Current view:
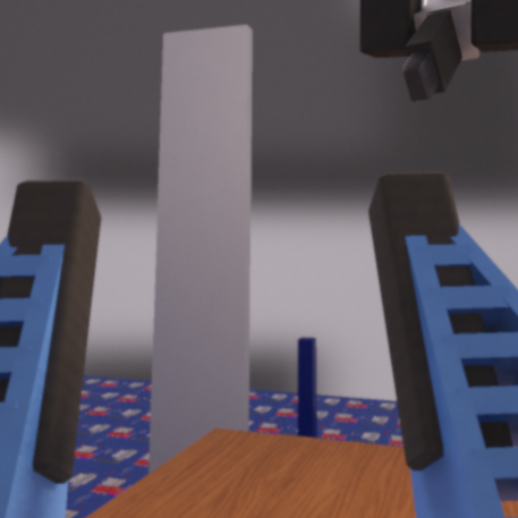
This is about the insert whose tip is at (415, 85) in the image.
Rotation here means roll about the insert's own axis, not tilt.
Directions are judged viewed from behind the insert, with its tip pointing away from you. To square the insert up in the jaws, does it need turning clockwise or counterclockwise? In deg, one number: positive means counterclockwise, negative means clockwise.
8
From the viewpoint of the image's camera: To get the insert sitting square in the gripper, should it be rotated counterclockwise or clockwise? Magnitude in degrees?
Clockwise, 8°
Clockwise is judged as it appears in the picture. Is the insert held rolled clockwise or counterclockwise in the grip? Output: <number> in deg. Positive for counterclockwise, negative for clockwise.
8
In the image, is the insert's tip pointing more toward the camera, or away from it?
Toward
